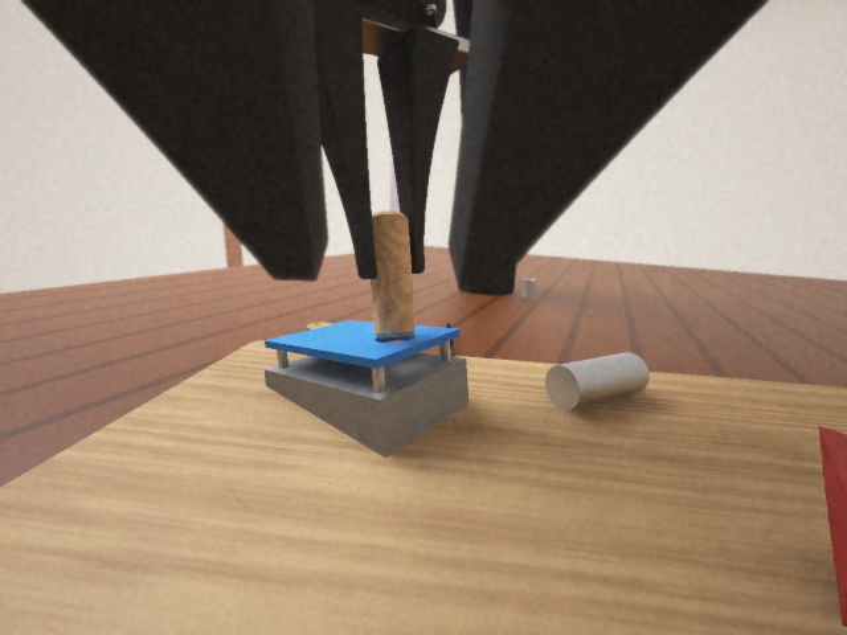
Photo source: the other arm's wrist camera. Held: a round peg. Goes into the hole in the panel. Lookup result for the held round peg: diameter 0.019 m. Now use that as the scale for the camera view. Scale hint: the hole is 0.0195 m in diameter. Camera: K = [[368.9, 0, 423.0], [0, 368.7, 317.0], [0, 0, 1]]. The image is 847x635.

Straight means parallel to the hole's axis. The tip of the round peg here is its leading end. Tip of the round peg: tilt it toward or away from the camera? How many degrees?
Away, 10°
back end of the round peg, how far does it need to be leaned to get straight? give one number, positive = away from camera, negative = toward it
-10°
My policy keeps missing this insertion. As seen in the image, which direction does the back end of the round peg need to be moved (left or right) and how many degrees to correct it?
Left, 2 degrees
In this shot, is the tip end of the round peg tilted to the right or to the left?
It's tilted to the left.
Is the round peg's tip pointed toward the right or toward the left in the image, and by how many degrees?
Toward the left, 2°
